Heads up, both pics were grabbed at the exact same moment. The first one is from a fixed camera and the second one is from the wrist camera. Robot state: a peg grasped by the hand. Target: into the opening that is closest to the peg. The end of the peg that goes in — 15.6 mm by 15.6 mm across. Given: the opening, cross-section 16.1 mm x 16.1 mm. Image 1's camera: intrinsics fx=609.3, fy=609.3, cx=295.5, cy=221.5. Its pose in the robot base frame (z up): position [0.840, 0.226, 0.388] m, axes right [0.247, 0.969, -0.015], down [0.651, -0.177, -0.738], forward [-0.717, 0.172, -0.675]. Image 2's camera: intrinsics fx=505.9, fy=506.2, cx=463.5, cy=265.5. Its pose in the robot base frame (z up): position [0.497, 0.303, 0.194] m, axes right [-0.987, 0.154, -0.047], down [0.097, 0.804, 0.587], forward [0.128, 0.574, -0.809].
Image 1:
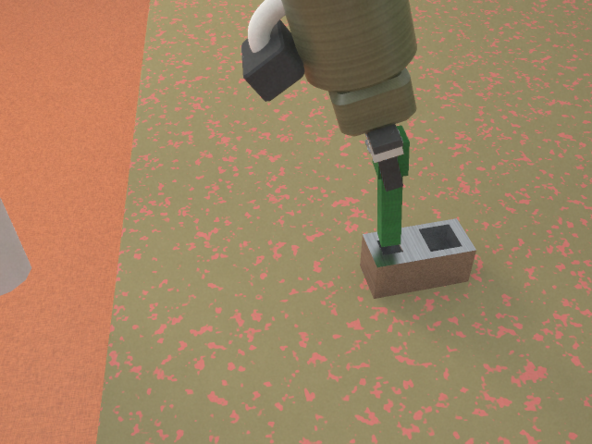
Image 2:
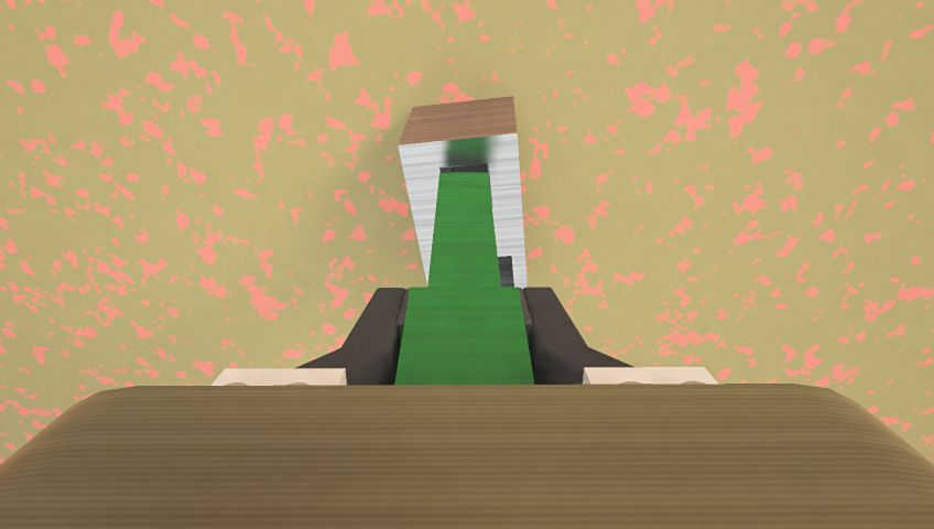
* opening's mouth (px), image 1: [390, 246]
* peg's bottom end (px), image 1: [389, 239]
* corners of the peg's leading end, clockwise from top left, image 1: [377, 234], [396, 232], [400, 244], [381, 247]
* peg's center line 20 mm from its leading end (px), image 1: [389, 220]
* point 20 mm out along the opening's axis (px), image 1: [392, 228]
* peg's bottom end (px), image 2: [463, 194]
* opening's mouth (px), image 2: [465, 188]
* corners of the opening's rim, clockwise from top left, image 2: [439, 168], [486, 164], [491, 206], [446, 210]
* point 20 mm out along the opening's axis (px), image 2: [463, 217]
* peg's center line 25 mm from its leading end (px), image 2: [464, 230]
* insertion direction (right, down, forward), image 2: [0.05, -0.59, 0.81]
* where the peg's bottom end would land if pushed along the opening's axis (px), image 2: [465, 183]
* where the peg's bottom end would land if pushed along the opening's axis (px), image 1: [388, 246]
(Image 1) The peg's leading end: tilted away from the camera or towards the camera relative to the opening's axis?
towards
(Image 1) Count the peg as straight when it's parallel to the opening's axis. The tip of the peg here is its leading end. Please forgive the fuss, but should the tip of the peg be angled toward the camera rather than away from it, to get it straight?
No
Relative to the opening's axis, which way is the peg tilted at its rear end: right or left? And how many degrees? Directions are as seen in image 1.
5° left
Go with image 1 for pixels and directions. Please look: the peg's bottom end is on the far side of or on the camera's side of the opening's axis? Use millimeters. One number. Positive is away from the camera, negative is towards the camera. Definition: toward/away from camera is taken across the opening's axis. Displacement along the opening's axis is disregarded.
-0.8
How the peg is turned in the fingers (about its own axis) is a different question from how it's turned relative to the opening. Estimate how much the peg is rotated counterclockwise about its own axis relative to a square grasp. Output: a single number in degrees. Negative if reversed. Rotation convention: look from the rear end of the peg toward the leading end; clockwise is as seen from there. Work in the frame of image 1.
0
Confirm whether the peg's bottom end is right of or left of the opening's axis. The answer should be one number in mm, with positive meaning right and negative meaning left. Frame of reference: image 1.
-1.4
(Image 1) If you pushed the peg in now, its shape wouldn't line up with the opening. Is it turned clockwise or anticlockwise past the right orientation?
It's turned clockwise past it.
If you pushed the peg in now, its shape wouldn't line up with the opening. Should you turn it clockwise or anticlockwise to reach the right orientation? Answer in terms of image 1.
Turn it anticlockwise.
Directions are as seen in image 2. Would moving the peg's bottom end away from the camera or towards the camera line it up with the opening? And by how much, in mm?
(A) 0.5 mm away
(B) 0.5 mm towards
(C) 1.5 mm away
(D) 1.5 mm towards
C
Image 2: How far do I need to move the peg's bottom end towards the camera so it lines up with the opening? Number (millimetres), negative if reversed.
-1.5
